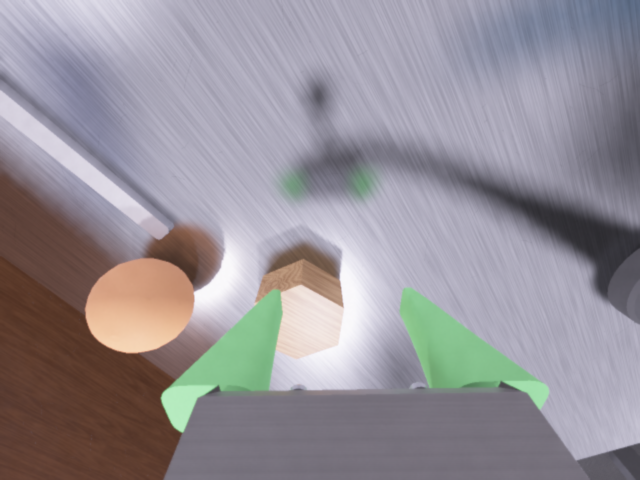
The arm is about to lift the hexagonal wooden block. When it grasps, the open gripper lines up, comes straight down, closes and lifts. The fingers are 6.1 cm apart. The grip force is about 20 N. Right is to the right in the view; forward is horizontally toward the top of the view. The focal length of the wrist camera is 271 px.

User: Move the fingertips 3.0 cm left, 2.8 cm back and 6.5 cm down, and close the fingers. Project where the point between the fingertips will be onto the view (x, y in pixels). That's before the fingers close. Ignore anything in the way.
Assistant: (295, 274)

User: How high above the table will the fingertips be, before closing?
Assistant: 2.0 cm

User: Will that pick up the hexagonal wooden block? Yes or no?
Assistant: No
